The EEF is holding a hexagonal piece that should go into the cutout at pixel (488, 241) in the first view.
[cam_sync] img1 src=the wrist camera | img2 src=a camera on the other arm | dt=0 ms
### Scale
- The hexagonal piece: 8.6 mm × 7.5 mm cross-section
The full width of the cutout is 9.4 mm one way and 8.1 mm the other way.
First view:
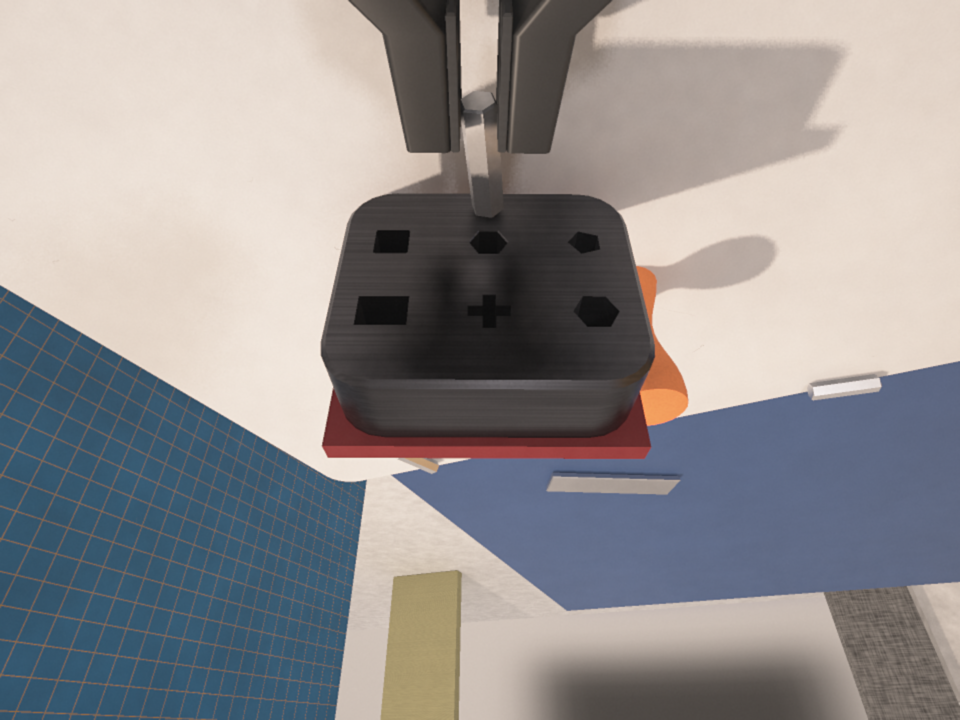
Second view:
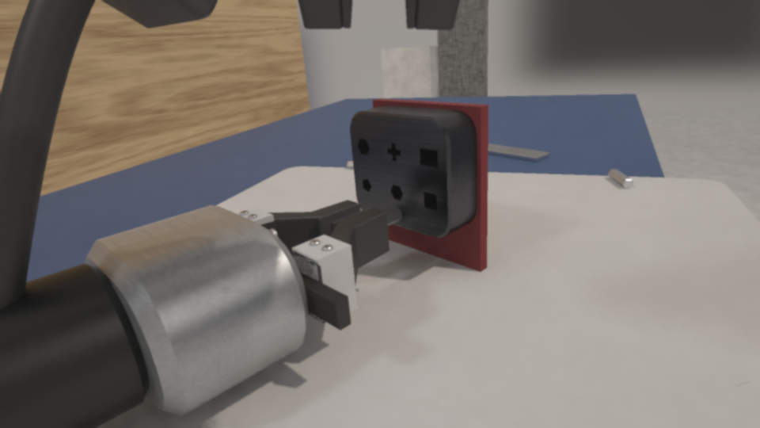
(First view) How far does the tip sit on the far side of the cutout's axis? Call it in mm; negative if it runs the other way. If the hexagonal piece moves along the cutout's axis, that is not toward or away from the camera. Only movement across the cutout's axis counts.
12
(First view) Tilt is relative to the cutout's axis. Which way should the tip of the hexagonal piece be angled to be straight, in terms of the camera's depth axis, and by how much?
Toward the camera, 4°
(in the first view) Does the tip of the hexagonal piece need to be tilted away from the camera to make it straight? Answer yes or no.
no
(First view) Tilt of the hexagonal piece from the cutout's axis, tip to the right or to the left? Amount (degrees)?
5 degrees right
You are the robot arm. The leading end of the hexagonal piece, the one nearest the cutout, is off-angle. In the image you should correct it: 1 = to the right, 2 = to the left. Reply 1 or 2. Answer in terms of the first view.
2
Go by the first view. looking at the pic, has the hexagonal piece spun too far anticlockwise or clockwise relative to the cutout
clockwise
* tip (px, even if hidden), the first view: (487, 207)
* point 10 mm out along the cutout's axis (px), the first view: (489, 208)
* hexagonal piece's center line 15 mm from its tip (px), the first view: (483, 159)
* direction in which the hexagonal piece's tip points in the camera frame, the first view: [0.09, 0.52, 0.85]
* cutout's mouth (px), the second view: (396, 192)
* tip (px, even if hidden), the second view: (396, 213)
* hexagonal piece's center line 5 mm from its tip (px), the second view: (391, 216)
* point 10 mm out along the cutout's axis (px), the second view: (383, 197)
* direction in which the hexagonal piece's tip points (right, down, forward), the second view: [0.65, -0.24, 0.72]
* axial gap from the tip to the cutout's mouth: 1 mm
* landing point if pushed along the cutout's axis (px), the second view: (397, 213)
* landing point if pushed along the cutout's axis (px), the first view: (487, 210)
